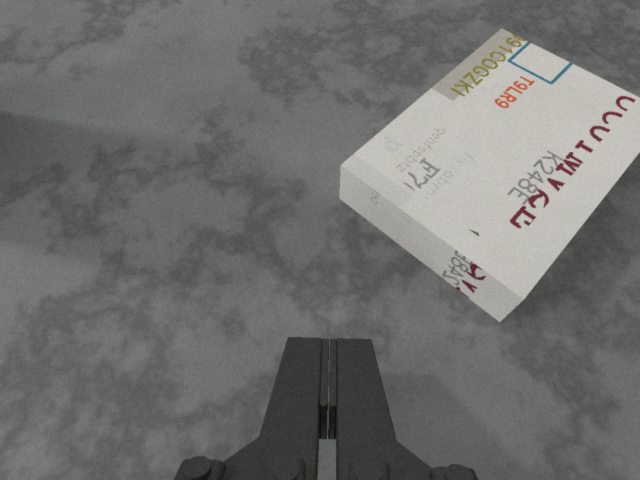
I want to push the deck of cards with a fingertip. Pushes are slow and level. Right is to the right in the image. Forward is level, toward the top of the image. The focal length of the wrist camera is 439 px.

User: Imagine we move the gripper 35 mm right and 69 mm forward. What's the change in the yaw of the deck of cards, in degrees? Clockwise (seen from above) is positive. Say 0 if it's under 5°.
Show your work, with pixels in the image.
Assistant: The push goes from [329, 353] to [428, 156].
In the image, it goes mostly up.
The center of mass is at [500, 156]. Projected to the push's height, it's at [505, 148].
The push's line passes left of the center of mass.
Pushing up, left of the center of mass, turns it clockwise.
Answer: 13

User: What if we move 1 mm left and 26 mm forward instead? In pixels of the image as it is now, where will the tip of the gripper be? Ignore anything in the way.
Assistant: [326, 268]

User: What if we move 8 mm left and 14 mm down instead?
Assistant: [302, 365]

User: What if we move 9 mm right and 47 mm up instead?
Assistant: [379, 284]

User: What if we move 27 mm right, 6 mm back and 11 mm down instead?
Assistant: [424, 384]
